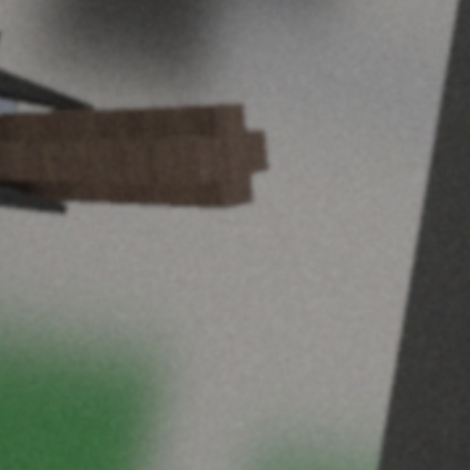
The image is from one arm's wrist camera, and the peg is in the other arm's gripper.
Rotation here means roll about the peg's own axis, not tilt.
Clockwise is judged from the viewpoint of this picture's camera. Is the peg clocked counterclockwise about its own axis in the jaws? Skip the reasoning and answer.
yes
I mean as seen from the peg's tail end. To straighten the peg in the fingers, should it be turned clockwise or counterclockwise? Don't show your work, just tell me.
counterclockwise
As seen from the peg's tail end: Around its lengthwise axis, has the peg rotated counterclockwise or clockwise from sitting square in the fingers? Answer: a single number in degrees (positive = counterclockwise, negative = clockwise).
-24.4
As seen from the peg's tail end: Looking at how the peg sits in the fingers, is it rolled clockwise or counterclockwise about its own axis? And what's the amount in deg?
clockwise, 24.4°
